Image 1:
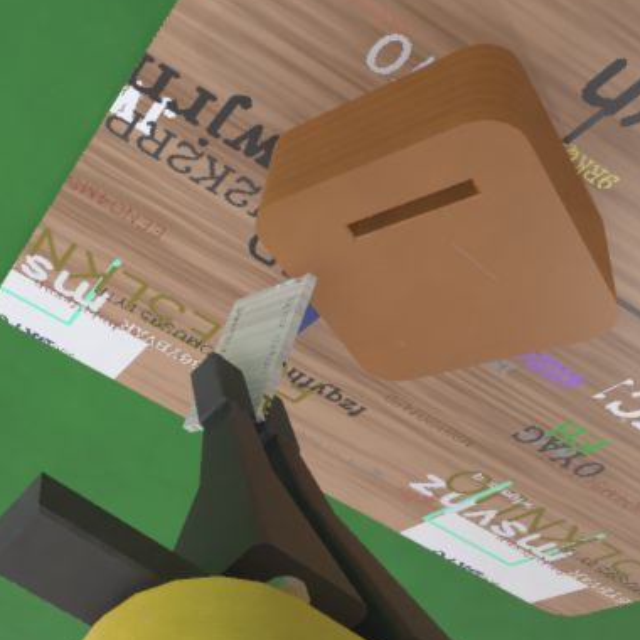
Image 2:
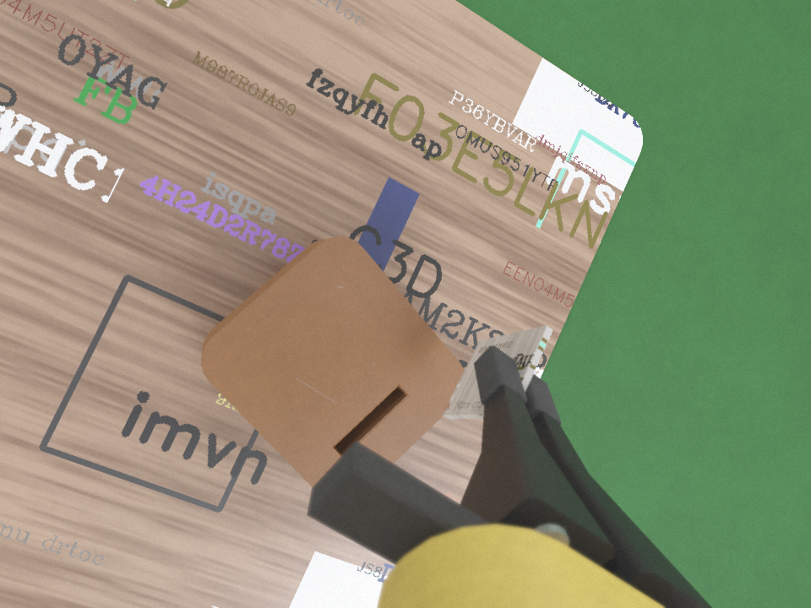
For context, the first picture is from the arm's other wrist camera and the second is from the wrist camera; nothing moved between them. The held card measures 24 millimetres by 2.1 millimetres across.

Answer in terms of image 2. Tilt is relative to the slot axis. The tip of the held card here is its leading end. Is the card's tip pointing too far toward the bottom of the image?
Yes

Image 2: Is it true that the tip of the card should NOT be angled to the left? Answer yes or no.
yes

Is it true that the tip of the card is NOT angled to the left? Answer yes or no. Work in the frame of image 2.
no

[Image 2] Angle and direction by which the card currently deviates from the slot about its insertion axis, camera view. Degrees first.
14° counterclockwise

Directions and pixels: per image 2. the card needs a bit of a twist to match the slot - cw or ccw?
cw

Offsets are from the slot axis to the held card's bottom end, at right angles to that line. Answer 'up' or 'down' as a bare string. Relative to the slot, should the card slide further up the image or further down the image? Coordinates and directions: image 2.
down

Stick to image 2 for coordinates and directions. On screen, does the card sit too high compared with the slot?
Yes

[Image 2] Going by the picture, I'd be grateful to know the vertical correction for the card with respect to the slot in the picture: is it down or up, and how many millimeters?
Down, 14.0 mm

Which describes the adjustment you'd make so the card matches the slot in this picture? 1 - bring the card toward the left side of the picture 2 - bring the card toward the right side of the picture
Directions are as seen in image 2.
1

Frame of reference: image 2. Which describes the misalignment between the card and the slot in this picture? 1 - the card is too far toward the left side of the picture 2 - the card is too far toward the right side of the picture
2
